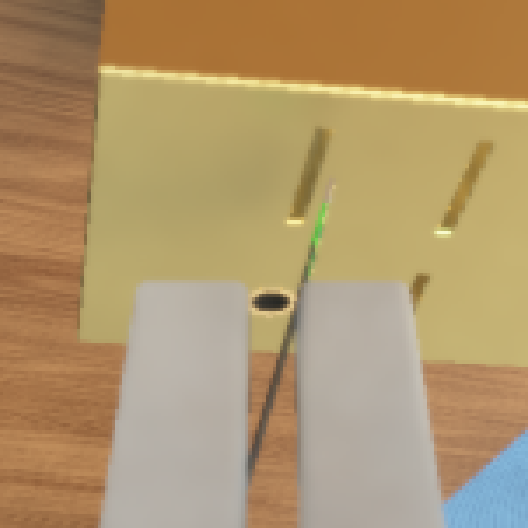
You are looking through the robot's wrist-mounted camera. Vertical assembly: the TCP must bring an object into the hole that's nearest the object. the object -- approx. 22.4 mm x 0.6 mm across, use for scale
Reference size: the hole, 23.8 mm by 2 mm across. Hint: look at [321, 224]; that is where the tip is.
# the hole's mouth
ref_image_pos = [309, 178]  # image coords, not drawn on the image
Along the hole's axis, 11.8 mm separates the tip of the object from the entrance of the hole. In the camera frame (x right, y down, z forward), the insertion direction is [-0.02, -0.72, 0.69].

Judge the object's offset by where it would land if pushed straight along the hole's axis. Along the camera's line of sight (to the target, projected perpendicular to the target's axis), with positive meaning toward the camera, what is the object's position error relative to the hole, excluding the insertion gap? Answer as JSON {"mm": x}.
{"mm": 6.2}

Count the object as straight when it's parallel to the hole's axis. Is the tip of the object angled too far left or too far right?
Too far right

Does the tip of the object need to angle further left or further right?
Further left

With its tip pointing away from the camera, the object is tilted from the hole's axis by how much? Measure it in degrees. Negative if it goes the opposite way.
2

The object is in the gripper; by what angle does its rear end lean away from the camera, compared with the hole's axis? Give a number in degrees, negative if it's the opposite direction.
-2

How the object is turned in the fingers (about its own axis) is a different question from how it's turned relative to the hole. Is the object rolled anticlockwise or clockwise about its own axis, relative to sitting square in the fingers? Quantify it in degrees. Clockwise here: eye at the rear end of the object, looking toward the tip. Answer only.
6 degrees clockwise
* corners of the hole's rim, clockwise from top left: [317, 129], [331, 130], [302, 222], [289, 221]
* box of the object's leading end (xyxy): [310, 178, 334, 265]
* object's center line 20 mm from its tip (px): [283, 355]
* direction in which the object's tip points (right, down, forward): [0.27, -0.68, 0.68]
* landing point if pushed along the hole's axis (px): [318, 153]
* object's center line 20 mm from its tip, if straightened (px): [328, 362]
